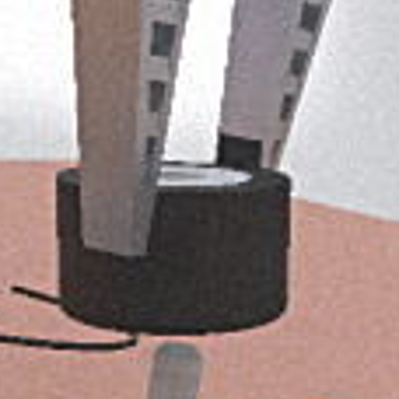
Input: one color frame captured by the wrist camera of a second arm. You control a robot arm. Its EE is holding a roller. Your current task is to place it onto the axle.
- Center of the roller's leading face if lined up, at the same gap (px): [186, 311]
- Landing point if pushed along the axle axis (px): [168, 343]
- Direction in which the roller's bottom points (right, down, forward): [-0.02, 0.94, 0.34]
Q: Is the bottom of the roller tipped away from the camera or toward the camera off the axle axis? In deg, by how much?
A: 2° away
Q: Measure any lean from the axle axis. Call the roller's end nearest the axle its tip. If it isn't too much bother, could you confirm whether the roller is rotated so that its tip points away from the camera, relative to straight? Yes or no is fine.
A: Yes
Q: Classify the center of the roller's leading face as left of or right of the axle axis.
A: Left
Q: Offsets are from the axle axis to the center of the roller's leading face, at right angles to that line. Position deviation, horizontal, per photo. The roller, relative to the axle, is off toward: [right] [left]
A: Left
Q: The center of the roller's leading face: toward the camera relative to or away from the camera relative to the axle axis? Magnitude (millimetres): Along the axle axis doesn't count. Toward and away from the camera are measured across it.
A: Can't tell exactly from this view: somewhere between 9 mm toward and 2 mm away. I'd look again from closer, or from another side.
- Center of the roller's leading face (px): [173, 309]
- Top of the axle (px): [180, 345]
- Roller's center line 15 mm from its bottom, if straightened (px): [189, 213]
